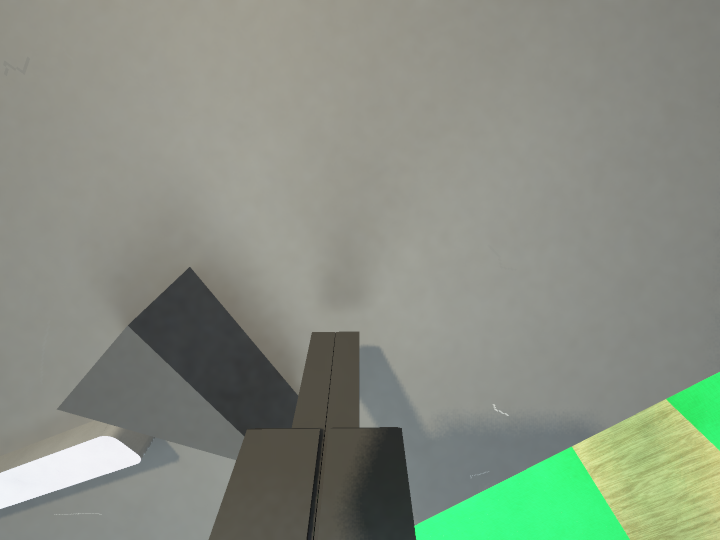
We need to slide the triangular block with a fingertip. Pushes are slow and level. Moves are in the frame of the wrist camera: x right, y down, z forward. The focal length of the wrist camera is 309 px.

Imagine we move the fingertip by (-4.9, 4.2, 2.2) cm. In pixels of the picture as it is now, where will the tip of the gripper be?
(233, 419)

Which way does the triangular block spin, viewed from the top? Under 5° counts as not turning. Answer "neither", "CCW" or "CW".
CW
